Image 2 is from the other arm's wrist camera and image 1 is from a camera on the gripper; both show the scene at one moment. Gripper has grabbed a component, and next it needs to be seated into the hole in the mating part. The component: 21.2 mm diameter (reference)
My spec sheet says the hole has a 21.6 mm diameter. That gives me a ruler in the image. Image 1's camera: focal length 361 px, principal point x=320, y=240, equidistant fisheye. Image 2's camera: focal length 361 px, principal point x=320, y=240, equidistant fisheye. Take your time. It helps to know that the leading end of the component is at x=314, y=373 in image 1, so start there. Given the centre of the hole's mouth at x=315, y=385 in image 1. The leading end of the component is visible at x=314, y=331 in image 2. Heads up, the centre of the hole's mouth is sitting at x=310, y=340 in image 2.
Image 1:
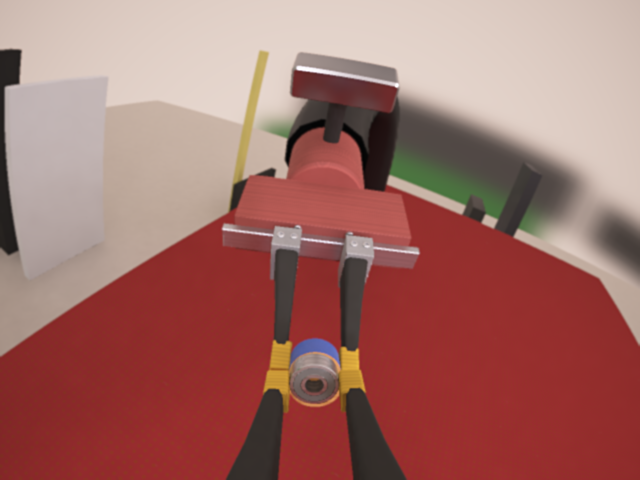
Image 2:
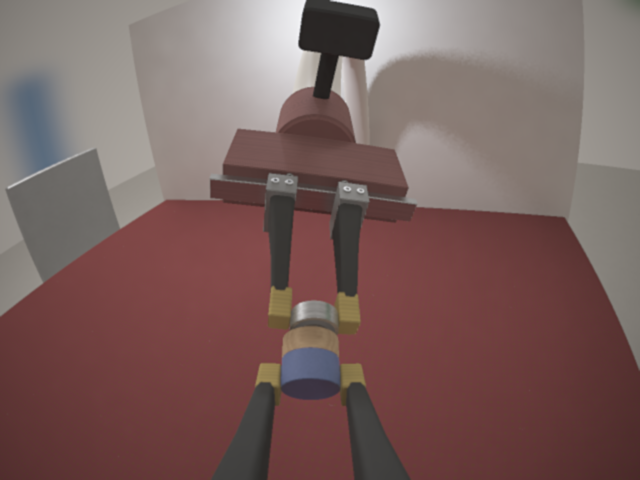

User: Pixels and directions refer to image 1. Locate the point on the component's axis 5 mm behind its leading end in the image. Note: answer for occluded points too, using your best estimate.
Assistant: x=314, y=379

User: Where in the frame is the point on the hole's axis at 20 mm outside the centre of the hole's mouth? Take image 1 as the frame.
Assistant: x=316, y=413

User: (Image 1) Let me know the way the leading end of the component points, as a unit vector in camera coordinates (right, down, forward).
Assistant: [-0.02, -0.23, 0.97]

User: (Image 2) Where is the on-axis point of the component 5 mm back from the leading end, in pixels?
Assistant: x=314, y=322

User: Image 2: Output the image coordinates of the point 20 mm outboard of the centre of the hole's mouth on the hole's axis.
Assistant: x=310, y=304

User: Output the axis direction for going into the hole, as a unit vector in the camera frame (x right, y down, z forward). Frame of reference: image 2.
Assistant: [0.01, 0.70, -0.72]

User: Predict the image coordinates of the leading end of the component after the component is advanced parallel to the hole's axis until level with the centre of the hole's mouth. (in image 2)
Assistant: x=314, y=332

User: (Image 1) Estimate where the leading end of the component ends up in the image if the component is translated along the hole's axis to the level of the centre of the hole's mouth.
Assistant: x=314, y=372

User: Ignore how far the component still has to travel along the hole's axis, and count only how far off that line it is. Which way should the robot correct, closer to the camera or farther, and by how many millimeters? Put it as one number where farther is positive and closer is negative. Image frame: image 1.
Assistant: +7 mm

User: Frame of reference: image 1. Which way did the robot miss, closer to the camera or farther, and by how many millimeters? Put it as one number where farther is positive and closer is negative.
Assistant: -7 mm

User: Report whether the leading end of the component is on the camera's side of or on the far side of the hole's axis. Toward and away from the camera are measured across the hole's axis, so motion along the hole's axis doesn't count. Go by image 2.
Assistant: Camera's side

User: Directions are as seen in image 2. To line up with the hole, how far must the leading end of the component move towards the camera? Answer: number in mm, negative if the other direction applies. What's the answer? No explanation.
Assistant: -7
